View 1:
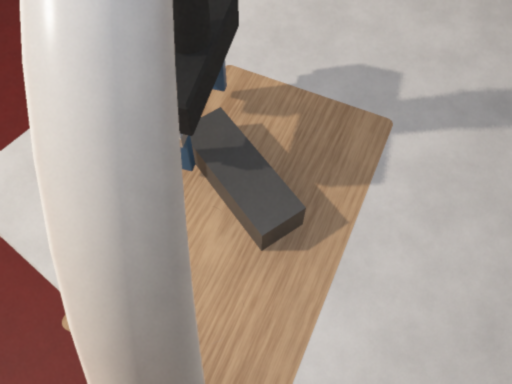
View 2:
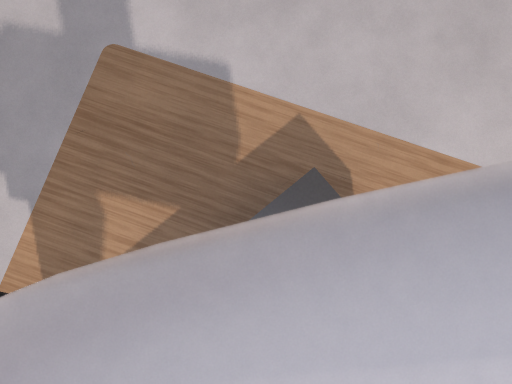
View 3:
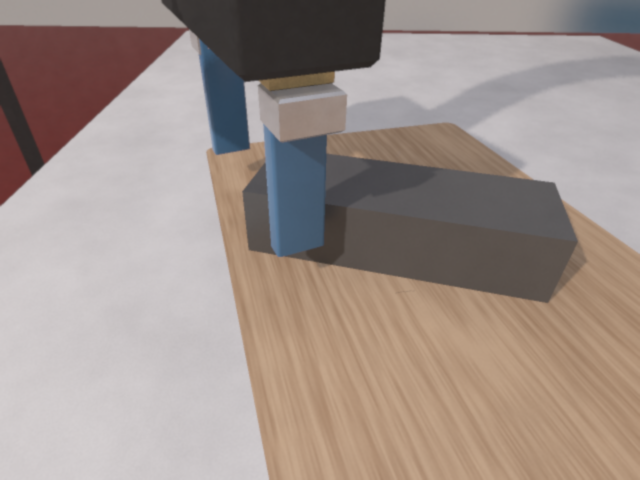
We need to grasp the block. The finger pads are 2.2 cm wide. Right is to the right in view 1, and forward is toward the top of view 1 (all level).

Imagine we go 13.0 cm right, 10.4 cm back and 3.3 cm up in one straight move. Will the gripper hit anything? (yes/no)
yes
